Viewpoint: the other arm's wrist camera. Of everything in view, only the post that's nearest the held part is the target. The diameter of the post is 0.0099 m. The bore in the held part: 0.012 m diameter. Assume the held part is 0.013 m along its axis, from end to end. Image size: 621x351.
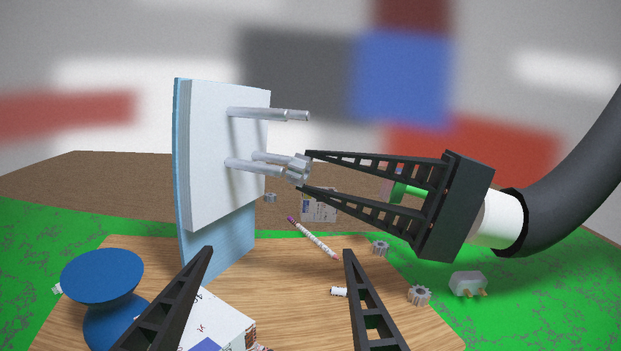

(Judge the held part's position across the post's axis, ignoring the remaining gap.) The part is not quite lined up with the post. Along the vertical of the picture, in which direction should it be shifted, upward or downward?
Downward
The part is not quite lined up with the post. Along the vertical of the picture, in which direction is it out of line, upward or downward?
Upward
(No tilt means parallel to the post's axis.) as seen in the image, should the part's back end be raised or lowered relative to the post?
it should be raised.
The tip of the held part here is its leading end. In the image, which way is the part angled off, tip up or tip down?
Tip up
